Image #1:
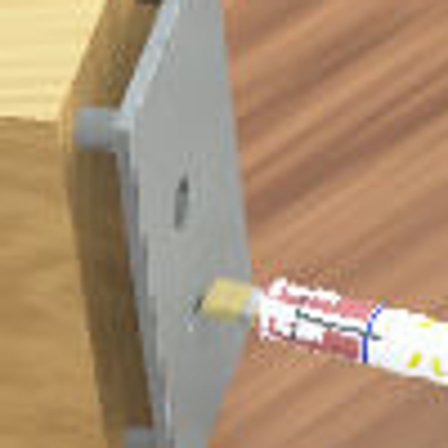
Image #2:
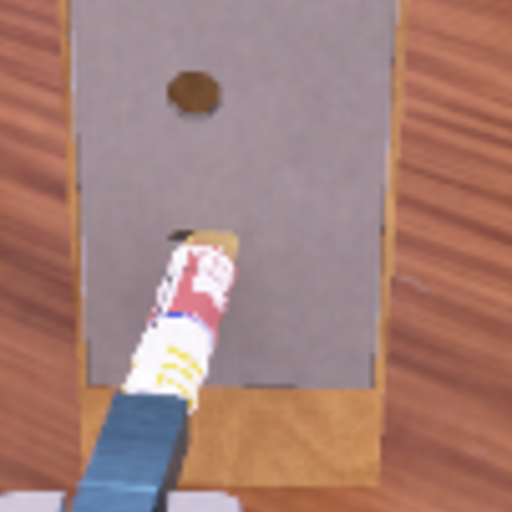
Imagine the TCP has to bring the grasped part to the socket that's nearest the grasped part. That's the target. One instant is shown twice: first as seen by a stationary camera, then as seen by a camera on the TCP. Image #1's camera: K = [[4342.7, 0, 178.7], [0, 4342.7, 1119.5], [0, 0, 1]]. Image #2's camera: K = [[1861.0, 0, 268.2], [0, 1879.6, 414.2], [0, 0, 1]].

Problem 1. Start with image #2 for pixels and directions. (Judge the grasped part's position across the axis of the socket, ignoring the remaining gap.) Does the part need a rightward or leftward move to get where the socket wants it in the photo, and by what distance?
Leftward, 2.3 mm
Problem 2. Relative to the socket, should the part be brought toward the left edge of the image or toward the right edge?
It should be brought toward the left edge.
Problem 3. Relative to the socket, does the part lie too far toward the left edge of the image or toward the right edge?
It lies too far toward the right edge.
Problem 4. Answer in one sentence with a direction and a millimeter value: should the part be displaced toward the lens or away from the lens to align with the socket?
It should be displaced 1.3 mm away from the lens.
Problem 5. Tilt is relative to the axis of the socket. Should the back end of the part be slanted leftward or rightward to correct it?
It should be slanted rightward.
